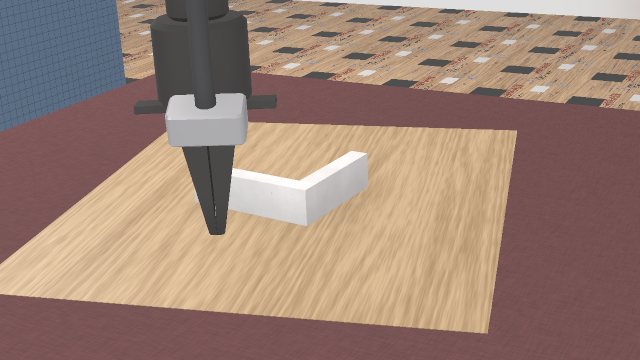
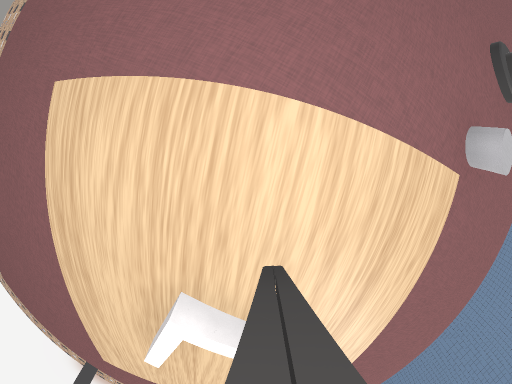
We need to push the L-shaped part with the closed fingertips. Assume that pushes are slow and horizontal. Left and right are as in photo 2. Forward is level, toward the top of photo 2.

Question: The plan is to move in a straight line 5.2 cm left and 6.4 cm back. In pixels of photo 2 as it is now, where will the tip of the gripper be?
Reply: (205, 327)

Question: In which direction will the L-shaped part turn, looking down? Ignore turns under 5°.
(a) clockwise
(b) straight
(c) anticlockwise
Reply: c

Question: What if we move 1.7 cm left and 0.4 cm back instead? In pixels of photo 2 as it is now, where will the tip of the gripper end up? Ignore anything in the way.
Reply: (244, 273)
